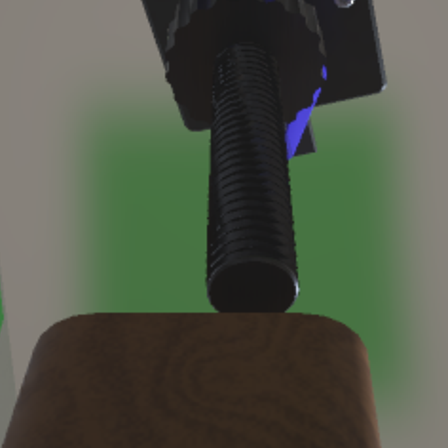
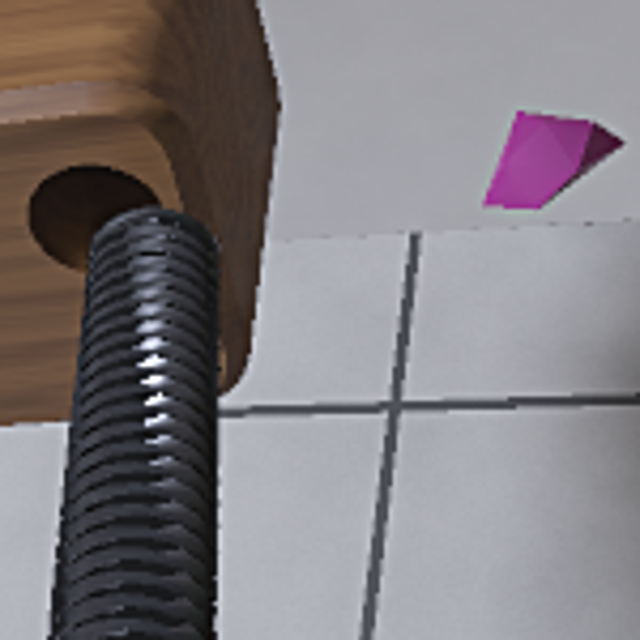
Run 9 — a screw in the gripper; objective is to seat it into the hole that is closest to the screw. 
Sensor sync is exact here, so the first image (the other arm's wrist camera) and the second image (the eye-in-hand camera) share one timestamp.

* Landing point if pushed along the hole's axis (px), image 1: x=252, y=325
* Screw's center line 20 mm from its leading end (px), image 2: x=144, y=432
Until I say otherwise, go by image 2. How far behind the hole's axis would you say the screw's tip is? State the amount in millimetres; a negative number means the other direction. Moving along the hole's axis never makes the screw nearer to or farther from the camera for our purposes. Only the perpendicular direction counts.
-3
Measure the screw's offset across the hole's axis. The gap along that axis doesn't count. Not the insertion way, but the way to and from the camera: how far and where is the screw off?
3 mm too close to the camera
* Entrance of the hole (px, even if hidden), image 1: x=251, y=364
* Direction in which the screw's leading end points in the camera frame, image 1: [0.04, 0.57, -0.82]
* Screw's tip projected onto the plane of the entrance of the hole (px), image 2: x=163, y=212
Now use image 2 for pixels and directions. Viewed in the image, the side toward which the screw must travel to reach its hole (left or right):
Left
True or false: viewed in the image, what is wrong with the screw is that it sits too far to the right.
True
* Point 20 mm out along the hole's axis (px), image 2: x=57, y=384
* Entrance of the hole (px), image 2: x=97, y=221
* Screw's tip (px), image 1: x=252, y=292
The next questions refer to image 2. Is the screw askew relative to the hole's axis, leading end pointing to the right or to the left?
Left
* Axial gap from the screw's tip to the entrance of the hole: 6 mm
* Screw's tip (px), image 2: x=154, y=255
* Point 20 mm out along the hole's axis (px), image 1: x=253, y=258
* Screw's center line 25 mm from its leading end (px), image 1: x=248, y=168
